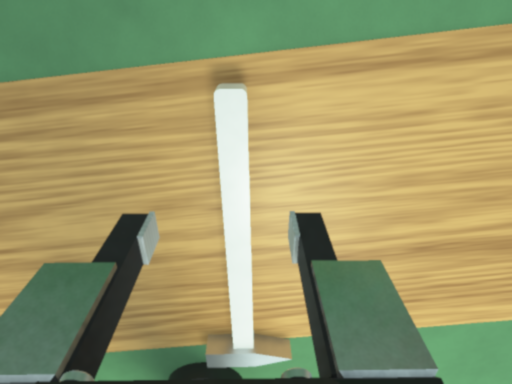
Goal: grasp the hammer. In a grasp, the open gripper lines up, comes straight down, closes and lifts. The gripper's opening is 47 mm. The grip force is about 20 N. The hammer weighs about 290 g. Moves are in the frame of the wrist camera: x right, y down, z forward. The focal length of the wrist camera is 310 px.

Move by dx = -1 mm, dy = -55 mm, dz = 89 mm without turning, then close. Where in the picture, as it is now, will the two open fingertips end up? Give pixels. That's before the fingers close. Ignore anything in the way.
(199, 124) and (271, 124)

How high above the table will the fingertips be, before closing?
7 mm

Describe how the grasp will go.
It swings in the fingers, since they grip too far from its center of mass.

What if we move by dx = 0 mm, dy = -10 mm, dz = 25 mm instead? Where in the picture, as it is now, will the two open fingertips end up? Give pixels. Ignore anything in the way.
(175, 196) and (282, 195)

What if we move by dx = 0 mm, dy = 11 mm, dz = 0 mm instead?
(157, 256) and (288, 255)

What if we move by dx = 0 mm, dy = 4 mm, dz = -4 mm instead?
(153, 235) and (289, 234)

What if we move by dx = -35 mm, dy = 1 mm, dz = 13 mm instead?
(79, 223) and (197, 222)
